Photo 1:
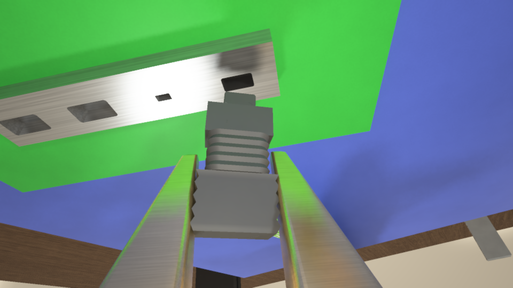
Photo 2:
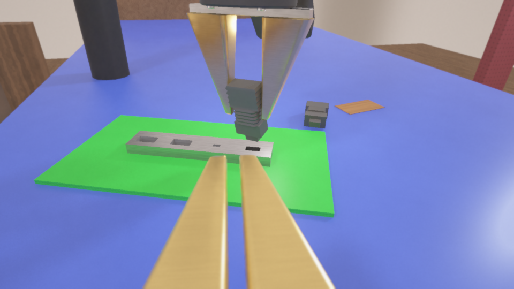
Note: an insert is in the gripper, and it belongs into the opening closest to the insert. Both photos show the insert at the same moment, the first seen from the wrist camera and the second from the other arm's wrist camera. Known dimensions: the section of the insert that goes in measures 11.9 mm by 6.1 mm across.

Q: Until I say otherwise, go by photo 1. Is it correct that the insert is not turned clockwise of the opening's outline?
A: No
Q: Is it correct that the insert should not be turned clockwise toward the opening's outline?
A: Yes
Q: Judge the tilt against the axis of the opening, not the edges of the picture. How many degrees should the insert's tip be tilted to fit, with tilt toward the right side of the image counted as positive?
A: -5°
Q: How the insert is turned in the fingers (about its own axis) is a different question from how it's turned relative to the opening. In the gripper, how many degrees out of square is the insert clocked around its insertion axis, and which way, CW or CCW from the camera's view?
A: 6° CW
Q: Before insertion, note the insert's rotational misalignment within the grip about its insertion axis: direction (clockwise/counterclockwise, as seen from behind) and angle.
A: Clockwise, 6°
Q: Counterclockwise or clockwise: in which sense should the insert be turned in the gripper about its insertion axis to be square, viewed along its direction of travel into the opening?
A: Counterclockwise
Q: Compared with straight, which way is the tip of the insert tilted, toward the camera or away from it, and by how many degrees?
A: Toward the camera, 11°
